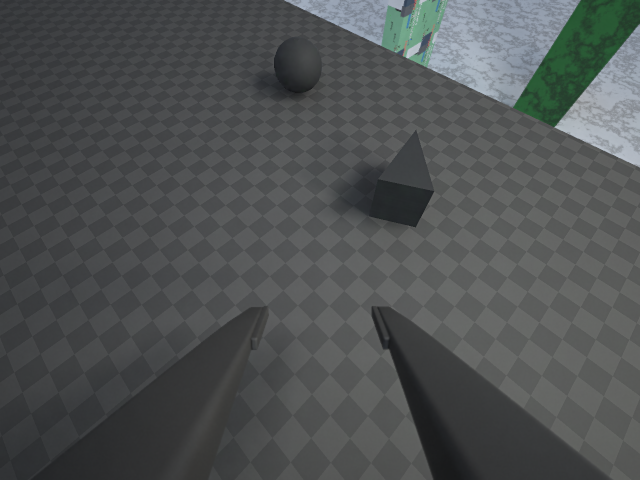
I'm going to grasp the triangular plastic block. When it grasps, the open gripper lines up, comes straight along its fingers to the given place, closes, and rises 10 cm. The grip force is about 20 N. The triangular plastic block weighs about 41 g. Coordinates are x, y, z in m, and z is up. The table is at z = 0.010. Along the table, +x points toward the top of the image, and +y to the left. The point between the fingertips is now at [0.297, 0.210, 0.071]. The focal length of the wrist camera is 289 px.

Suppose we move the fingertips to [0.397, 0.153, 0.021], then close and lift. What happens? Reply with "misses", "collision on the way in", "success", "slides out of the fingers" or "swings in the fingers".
success

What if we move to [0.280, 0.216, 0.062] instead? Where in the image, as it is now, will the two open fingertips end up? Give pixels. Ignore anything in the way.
[255, 355] and [358, 355]
